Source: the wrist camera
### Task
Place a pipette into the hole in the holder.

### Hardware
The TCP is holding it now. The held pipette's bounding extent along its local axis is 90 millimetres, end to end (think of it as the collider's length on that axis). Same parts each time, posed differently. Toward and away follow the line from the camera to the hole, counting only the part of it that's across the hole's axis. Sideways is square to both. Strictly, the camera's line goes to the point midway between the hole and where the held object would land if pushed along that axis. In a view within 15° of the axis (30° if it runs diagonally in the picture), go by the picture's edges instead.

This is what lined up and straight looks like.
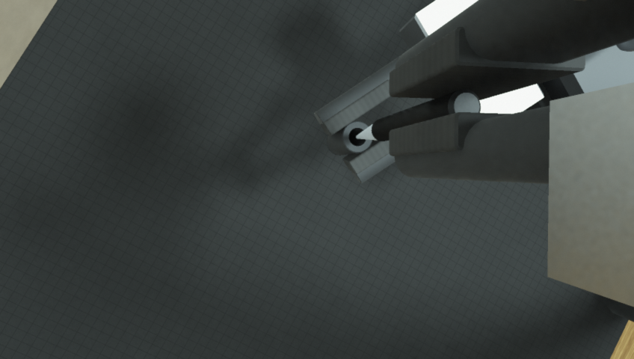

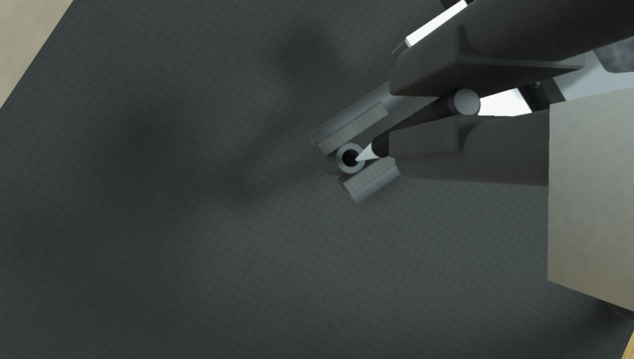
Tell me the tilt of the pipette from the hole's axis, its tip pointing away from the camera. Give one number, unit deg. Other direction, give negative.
-1
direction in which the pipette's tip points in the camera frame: [-0.18, 0.10, 0.98]

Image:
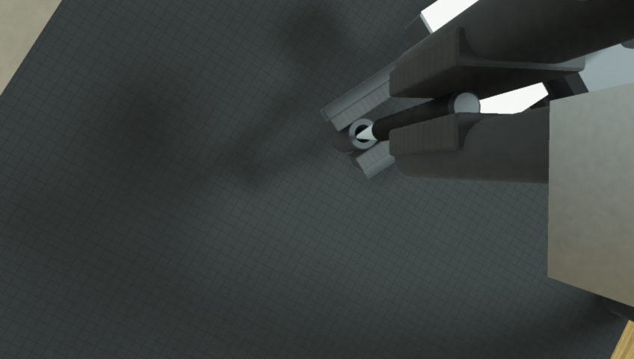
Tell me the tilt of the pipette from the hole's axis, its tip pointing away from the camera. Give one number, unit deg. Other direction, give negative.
0
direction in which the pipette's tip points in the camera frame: [-0.18, -0.02, 0.98]

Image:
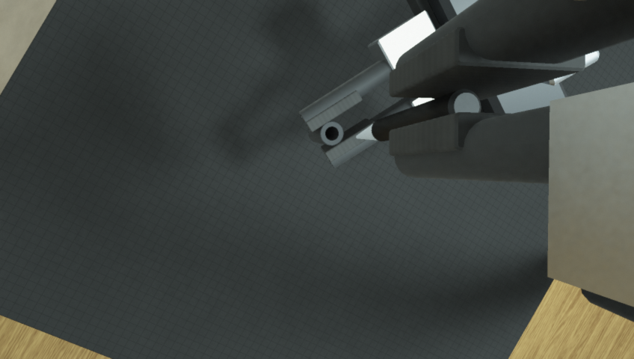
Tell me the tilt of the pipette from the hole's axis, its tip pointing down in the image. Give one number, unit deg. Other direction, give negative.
+6
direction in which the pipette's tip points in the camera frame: [-0.18, -0.02, 0.98]

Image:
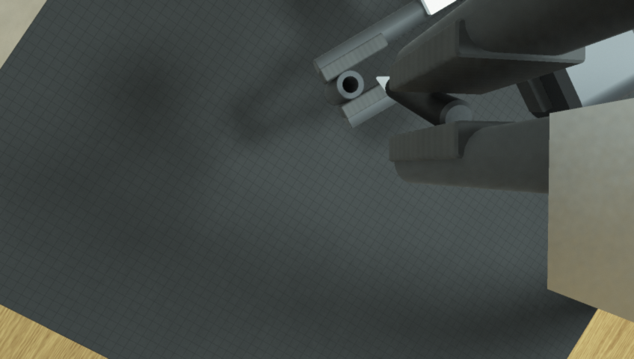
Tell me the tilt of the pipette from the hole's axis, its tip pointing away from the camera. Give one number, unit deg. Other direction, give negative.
+12
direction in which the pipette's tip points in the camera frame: [-0.07, -0.33, 0.94]

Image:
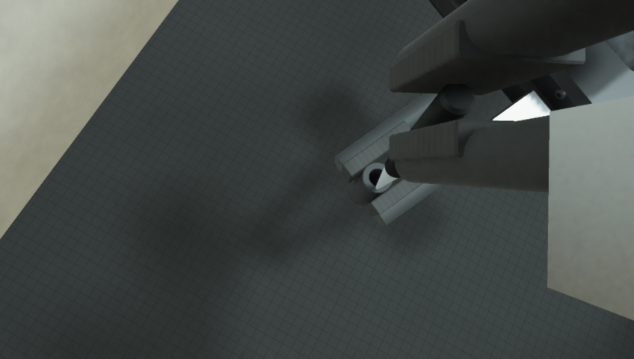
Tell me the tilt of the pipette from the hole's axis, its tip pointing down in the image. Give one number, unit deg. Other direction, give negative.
+2
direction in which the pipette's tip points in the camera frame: [-0.07, 0.25, 0.97]

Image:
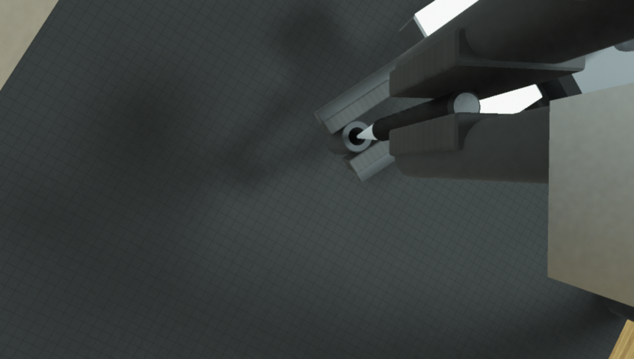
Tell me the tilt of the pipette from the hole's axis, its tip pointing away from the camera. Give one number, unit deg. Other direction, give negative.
0
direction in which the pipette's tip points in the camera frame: [-0.18, -0.03, 0.98]

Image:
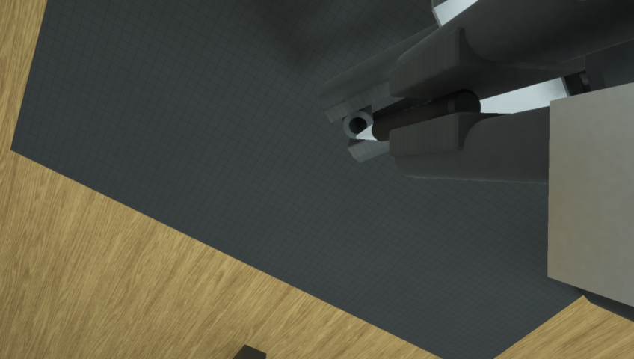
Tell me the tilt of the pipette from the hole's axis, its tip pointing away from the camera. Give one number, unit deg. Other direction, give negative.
+29
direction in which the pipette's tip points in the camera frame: [-0.18, -0.02, 0.98]
